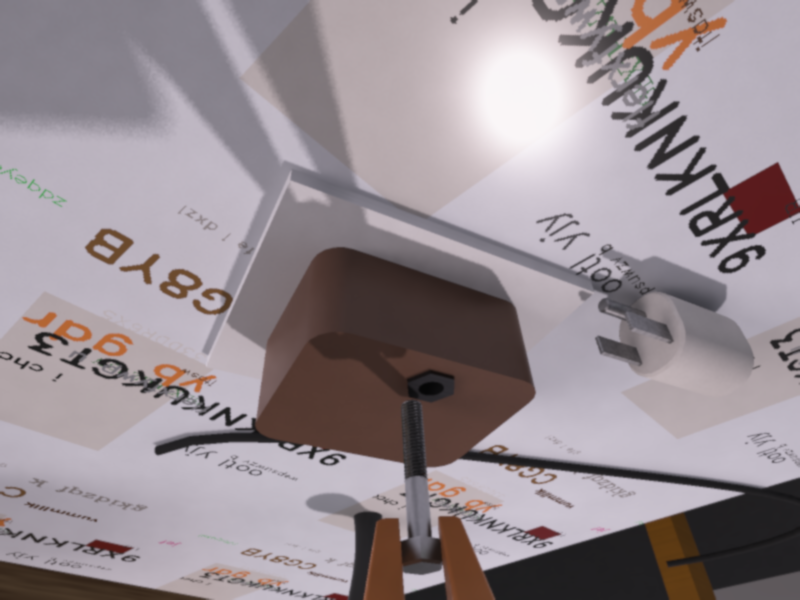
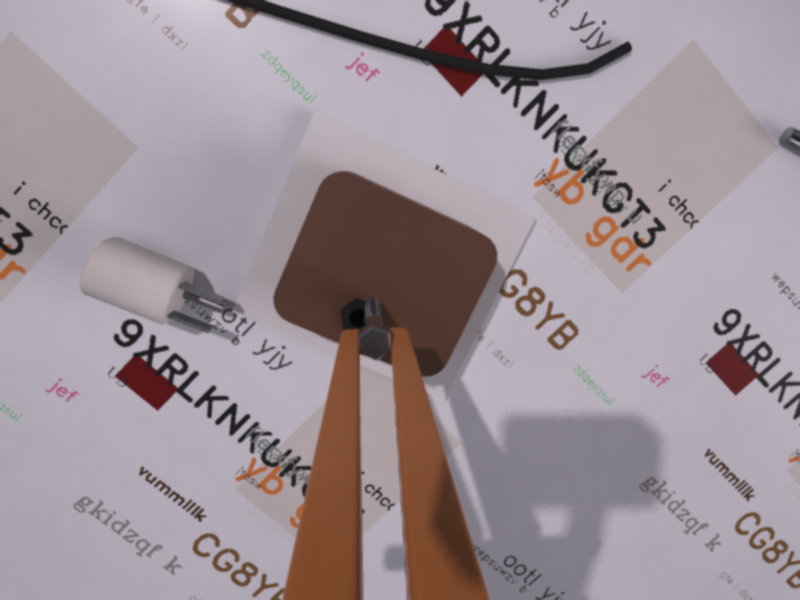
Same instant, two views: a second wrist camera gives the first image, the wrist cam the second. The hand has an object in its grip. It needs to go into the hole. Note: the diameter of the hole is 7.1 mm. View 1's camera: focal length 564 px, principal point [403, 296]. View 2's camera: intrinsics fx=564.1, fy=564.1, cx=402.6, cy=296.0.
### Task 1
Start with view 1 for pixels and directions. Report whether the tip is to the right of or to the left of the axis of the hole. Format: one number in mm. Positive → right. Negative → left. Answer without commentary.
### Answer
-5.8
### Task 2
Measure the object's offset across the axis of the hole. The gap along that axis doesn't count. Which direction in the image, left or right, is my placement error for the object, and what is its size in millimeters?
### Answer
Left, 5.8 mm
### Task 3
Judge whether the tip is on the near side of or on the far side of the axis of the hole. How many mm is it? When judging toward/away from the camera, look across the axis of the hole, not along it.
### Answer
far side, 4.3 mm
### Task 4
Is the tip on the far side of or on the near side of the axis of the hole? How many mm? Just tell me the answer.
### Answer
far side, 4.3 mm
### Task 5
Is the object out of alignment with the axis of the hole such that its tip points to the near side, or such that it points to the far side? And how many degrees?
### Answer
far side, 1°
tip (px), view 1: [411, 404]
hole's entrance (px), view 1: [431, 388]
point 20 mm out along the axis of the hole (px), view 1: [437, 456]
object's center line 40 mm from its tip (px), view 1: [421, 555]
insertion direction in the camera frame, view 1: [-0.05, -0.75, 0.66]
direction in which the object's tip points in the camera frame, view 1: [-0.05, -0.74, 0.67]
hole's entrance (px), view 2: [358, 318]
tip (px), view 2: [373, 306]
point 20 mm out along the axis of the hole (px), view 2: [357, 333]
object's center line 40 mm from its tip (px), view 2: [374, 341]
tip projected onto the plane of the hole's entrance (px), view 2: [373, 304]
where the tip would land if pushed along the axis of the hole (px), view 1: [410, 398]
